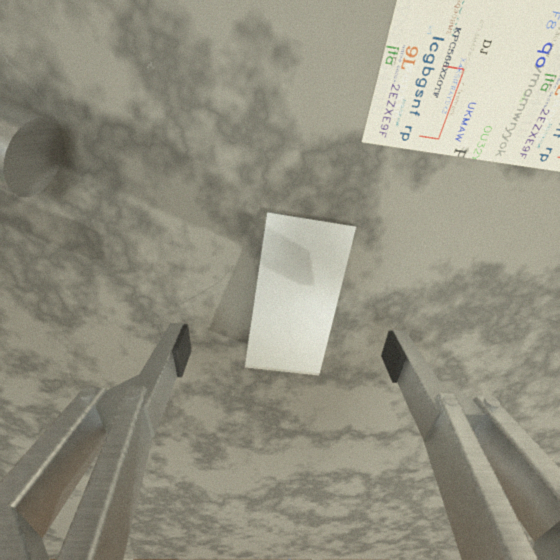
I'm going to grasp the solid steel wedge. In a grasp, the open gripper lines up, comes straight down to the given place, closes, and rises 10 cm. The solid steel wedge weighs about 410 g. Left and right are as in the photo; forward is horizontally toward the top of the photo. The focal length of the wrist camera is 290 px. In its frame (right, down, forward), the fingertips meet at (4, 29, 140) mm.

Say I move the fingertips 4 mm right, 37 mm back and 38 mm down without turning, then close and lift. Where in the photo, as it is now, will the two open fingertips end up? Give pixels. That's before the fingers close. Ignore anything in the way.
(220, 341) and (362, 345)

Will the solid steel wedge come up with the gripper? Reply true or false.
true

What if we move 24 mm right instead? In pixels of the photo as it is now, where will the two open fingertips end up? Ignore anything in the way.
(240, 336) and (432, 342)
